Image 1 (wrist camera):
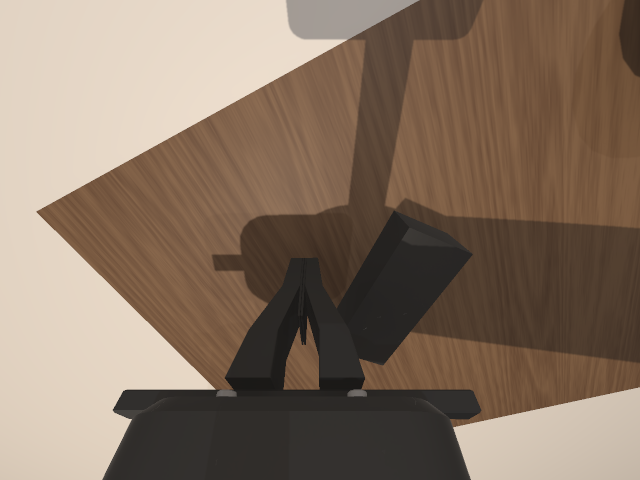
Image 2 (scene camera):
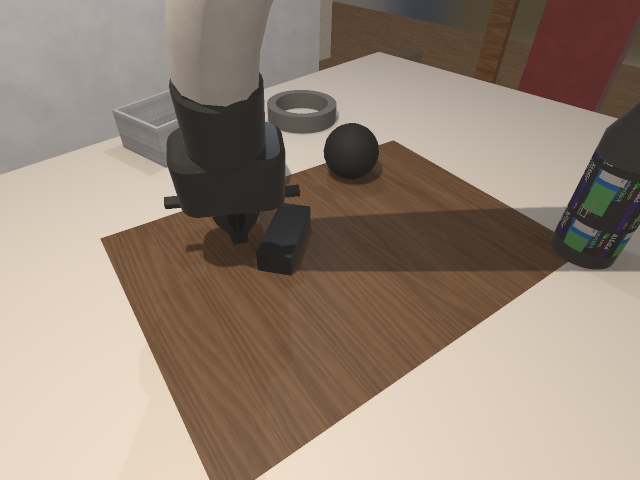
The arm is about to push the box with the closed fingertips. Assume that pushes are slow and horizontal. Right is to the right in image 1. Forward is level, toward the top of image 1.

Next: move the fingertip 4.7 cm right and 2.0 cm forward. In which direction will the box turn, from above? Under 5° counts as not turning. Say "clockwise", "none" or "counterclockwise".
clockwise
